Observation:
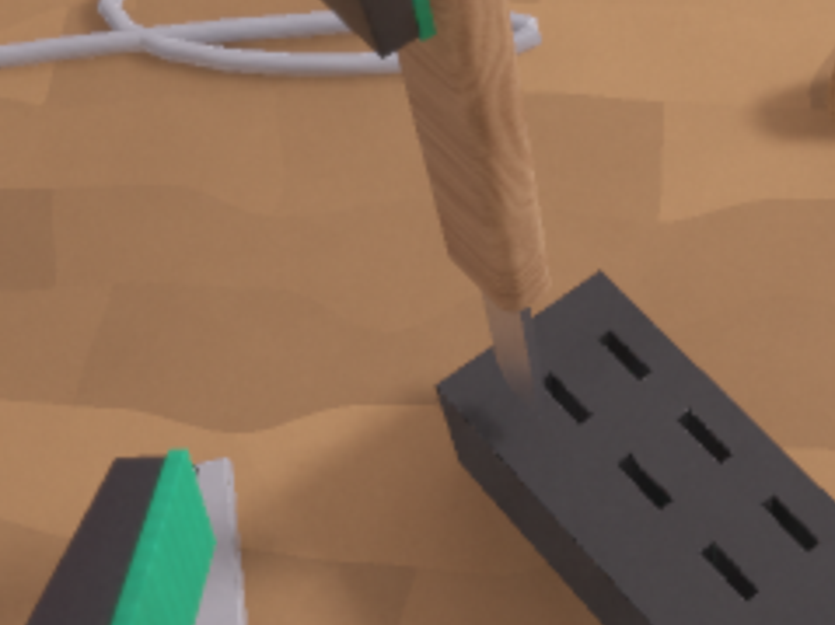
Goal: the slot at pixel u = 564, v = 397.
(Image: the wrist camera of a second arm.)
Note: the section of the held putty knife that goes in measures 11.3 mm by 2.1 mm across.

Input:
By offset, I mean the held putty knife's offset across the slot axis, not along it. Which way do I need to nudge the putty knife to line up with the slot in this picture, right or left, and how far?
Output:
Right, 7.2 mm

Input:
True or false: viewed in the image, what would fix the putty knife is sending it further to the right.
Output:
True

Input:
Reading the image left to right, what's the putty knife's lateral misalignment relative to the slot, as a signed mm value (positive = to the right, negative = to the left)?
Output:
-7.2 mm

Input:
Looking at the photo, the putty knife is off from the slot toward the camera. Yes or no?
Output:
Yes
